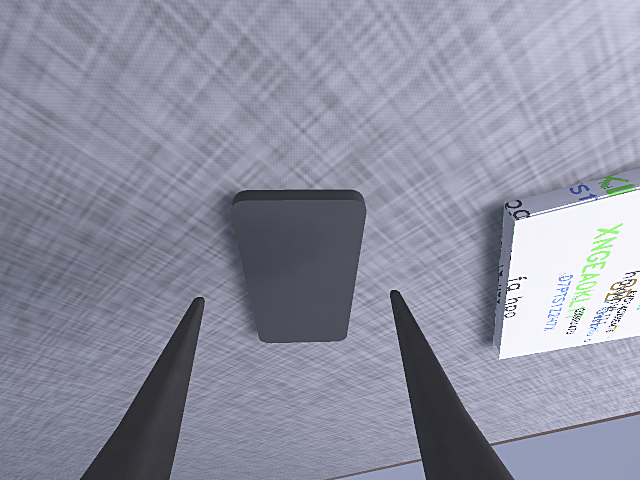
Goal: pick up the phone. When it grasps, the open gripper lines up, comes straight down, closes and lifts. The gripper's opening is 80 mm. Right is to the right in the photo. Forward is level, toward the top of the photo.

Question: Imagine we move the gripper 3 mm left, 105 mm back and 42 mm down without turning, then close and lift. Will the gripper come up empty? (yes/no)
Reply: no

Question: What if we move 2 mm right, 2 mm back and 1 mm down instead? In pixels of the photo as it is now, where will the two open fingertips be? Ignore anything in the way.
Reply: (209, 300) and (392, 294)

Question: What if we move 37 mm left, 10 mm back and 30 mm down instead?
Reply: (149, 264) and (305, 259)

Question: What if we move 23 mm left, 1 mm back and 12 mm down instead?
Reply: (159, 279) and (335, 273)

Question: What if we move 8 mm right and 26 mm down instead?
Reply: (233, 253) and (397, 248)

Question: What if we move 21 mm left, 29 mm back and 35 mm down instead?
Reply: (192, 278) and (333, 273)

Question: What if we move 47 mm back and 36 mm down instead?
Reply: (236, 294) and (367, 290)

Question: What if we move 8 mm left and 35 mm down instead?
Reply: (202, 241) and (360, 236)
